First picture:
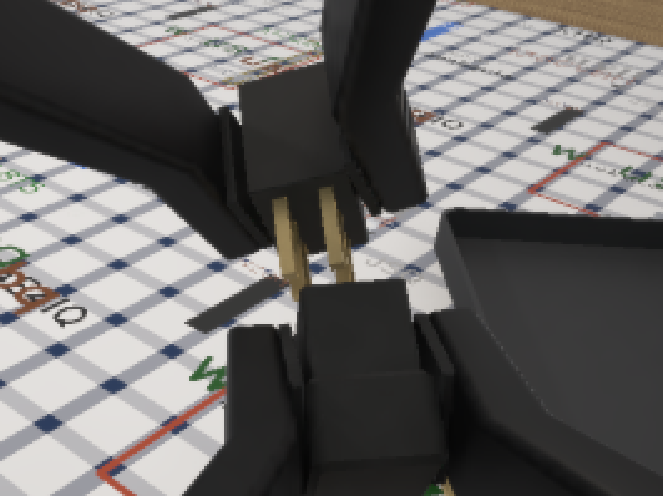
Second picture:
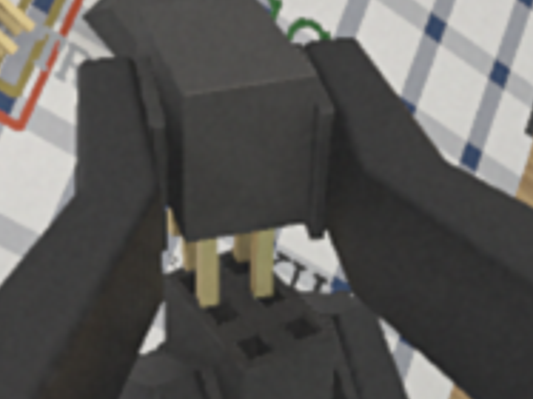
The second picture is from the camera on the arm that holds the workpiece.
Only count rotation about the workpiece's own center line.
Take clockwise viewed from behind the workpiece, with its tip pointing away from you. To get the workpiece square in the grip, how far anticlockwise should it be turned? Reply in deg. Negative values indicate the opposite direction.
-8

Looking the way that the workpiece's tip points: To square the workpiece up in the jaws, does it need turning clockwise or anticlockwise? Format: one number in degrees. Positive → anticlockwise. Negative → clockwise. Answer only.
-8

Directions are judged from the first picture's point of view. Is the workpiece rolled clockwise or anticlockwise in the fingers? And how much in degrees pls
Clockwise, 8°

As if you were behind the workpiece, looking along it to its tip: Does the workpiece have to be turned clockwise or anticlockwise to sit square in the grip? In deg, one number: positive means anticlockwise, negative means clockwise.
-8
